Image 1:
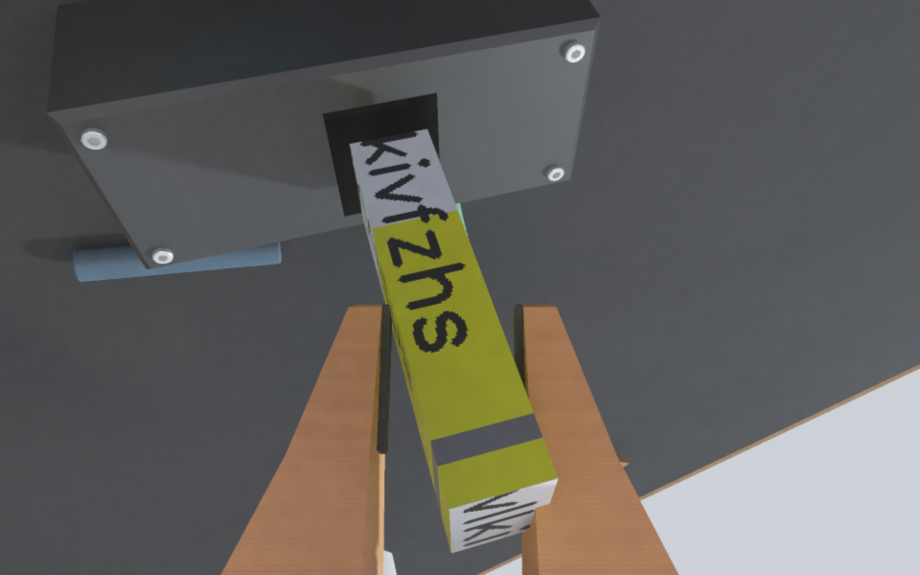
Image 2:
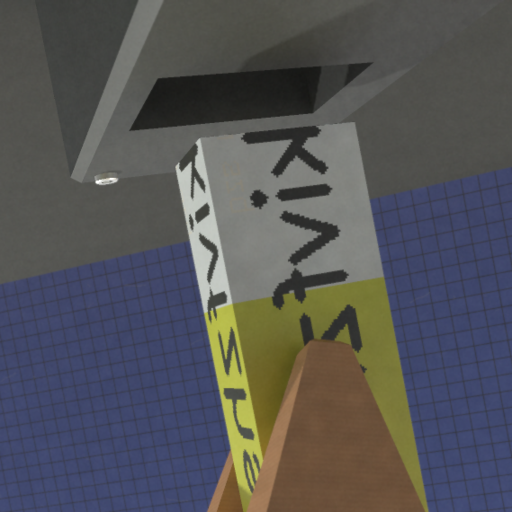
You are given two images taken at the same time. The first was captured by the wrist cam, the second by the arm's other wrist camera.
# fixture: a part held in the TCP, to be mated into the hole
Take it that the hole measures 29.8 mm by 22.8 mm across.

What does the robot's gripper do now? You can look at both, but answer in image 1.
It's lined up and straight, so push it straight in.
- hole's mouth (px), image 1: [387, 159]
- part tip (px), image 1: [393, 177]
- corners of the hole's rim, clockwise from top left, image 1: [322, 113], [437, 92], [440, 196], [344, 216]
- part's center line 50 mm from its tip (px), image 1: [459, 388]
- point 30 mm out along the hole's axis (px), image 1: [421, 267]
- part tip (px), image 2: [262, 144]
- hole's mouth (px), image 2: [245, 98]
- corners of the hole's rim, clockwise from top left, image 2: [157, 78], [374, 62], [312, 113], [128, 131]
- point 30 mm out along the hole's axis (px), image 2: [286, 306]
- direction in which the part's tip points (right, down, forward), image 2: [-0.19, -0.98, -0.03]
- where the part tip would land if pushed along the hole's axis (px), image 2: [253, 97]
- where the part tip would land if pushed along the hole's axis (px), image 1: [386, 155]
